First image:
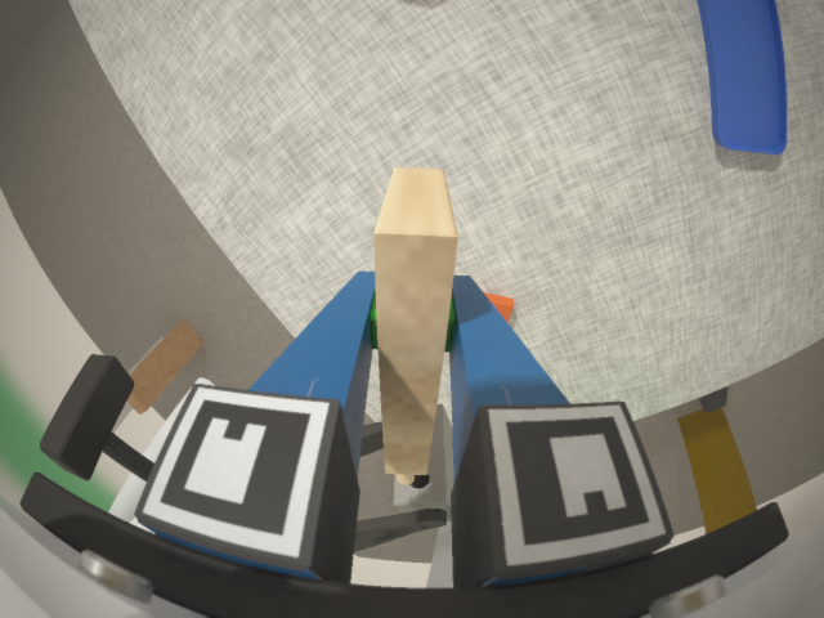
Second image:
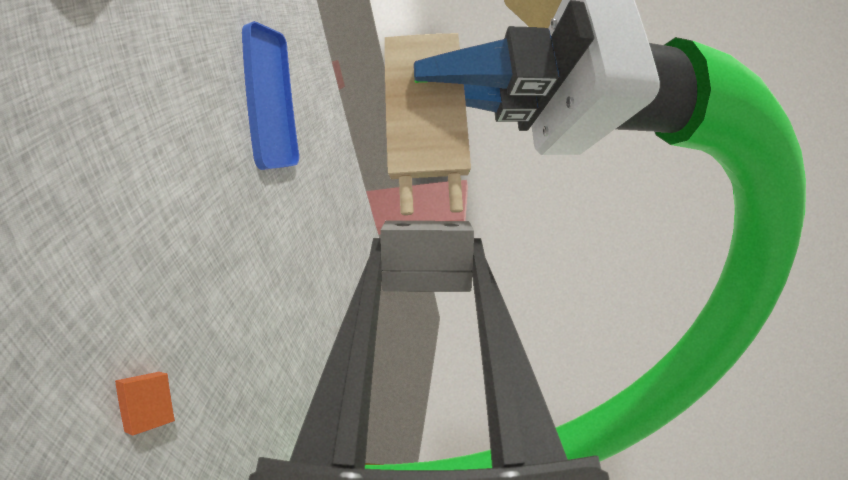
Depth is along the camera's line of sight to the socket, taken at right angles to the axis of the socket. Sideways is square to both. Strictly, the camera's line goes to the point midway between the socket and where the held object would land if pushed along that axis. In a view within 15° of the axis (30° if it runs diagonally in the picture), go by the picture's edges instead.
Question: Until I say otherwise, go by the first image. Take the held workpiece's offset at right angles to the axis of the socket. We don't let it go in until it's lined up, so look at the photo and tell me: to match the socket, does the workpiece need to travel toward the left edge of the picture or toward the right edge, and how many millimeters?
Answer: Toward the right edge, 3.1 mm

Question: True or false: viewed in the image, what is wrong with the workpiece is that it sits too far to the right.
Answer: False

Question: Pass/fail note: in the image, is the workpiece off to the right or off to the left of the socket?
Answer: Off to the left

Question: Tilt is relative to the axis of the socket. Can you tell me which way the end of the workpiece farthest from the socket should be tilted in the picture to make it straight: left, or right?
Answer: Left

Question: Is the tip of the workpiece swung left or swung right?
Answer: It's swung left.

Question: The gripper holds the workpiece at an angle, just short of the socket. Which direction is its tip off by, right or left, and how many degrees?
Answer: Left, 17 degrees
